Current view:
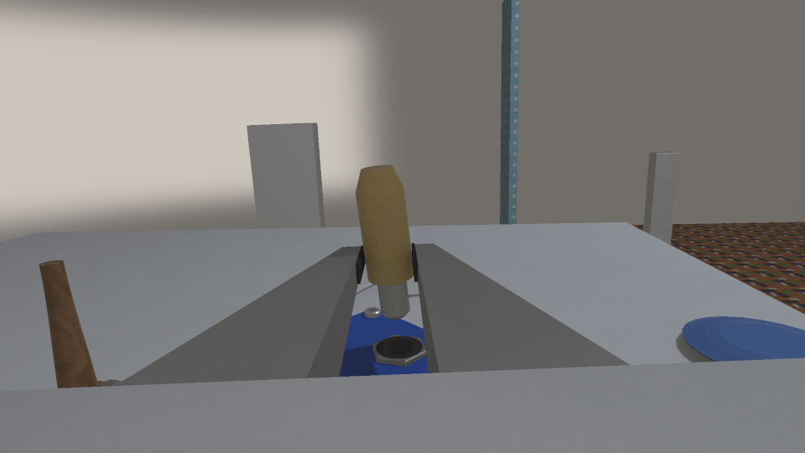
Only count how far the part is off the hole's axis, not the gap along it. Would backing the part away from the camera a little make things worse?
Yes
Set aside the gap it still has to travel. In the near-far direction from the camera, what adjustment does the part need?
Move it nearer the camera.
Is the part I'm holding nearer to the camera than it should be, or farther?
It's farther than it should be.
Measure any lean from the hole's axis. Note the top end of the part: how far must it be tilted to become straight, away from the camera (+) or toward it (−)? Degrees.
3°
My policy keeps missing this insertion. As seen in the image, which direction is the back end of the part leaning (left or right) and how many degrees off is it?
Left, 5 degrees
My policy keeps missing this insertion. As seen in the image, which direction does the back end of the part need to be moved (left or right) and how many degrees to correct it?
Right, 5 degrees
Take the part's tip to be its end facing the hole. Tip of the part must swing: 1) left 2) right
1
